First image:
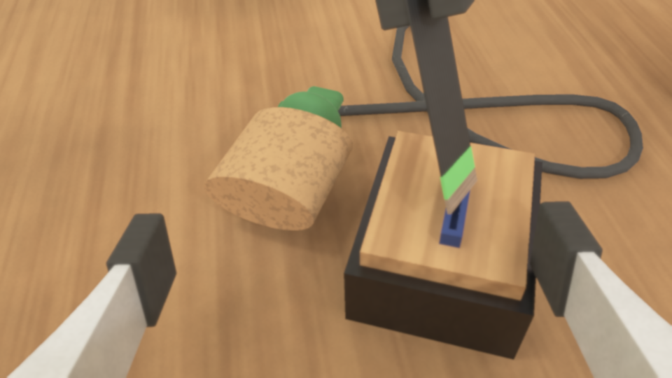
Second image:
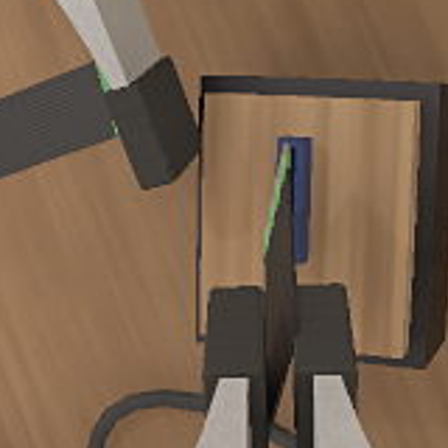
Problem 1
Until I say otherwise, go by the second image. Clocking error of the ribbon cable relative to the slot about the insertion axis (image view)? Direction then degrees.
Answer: CW 13 deg
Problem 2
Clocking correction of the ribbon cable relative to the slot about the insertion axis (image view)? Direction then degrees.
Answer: CCW 13 deg
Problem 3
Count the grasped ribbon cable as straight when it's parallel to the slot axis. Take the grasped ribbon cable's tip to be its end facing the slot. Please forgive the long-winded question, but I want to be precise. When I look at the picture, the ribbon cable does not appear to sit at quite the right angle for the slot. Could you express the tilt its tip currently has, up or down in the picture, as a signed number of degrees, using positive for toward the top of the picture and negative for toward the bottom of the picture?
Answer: +26°
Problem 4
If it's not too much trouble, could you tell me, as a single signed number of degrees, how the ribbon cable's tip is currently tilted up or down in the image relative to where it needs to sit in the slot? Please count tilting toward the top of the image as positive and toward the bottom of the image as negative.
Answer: +26°
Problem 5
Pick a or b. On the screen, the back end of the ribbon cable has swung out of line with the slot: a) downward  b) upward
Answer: a
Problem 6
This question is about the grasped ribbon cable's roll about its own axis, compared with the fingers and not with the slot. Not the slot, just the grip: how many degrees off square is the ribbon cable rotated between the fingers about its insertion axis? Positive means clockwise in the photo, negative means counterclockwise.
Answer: 13°
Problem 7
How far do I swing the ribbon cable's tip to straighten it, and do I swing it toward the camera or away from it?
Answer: 12°, toward the camera
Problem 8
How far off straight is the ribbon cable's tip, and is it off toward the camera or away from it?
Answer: 12°, away from the camera
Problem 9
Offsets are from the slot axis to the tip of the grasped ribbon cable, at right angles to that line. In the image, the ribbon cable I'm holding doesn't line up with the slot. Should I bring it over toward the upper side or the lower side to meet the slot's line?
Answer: lower
